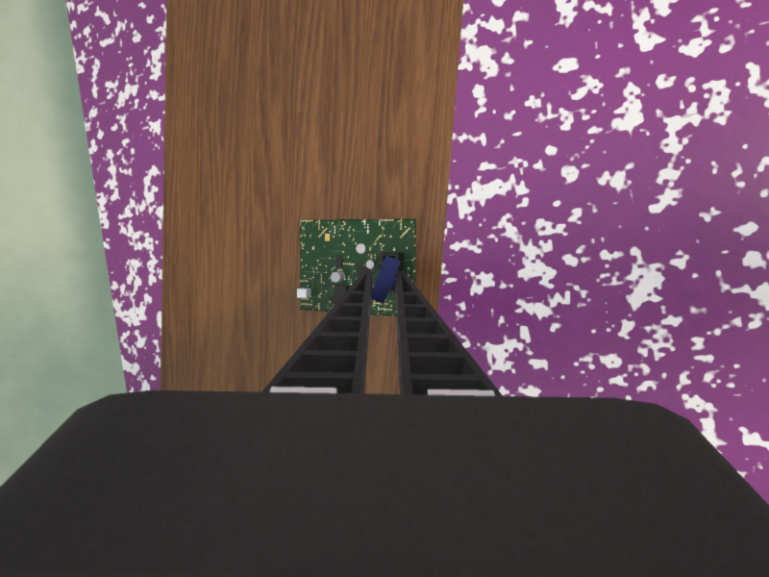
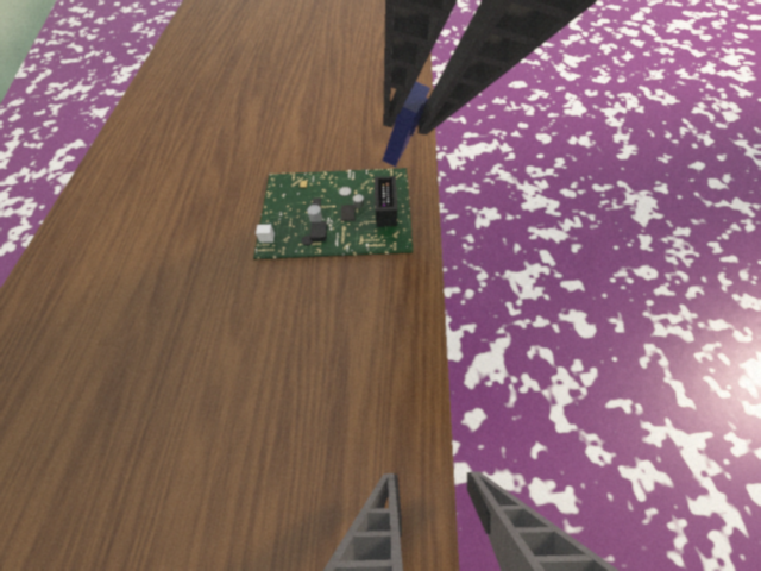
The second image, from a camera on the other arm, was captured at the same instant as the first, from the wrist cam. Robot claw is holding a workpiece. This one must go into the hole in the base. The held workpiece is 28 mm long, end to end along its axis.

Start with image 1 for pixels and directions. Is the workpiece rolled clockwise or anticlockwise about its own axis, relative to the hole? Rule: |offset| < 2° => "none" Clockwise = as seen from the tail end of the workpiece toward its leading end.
Clockwise

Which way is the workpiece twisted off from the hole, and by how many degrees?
Clockwise, 21°
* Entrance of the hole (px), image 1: (388, 272)

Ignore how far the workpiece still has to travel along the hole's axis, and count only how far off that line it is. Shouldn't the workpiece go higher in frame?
Yes

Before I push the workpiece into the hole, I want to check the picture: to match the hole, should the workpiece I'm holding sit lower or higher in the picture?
higher
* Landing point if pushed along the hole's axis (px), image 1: (397, 273)
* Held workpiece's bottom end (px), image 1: (384, 275)
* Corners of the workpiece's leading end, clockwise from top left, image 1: (385, 255), (397, 260), (383, 294), (372, 290)

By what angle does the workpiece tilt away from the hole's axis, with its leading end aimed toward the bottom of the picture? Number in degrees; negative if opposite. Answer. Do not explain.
-4

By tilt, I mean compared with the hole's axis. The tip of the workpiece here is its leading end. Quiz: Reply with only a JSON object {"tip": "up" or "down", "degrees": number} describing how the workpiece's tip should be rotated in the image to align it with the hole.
{"tip": "down", "degrees": 4}

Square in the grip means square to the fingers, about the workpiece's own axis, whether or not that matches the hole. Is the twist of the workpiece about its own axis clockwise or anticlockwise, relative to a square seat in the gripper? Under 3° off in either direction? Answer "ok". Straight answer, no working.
Clockwise
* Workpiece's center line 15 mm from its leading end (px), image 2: (405, 124)
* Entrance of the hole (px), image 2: (385, 192)
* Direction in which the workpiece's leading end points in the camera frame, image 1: [0.01, -0.08, 1.00]

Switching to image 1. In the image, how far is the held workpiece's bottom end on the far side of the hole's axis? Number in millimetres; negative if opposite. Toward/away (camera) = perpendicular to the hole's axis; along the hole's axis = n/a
-5
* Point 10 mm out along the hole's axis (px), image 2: (384, 176)
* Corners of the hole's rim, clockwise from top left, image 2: (377, 178), (392, 178), (393, 206), (378, 207)
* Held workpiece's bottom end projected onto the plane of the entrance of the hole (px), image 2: (396, 191)

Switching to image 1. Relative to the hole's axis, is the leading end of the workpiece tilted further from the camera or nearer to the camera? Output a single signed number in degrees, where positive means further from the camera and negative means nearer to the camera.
17

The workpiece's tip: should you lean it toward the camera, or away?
toward
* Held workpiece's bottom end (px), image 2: (395, 152)
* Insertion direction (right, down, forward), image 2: [0.03, 0.56, 0.83]

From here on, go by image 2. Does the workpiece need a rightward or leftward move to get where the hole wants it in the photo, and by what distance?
Leftward, 5 mm

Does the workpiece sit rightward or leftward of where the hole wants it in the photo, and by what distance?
Rightward, 5 mm
